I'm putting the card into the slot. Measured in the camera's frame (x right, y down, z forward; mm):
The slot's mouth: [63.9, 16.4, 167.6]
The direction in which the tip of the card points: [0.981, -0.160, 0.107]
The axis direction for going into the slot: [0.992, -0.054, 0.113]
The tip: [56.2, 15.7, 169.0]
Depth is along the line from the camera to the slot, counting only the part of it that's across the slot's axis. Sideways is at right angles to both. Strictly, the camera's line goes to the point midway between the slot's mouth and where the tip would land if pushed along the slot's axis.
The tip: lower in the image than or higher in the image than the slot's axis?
higher
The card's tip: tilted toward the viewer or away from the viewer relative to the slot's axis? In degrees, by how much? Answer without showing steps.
toward, 1°
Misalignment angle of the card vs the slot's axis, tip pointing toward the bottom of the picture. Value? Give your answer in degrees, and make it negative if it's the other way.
-6
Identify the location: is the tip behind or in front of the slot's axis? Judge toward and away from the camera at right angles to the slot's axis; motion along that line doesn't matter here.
behind
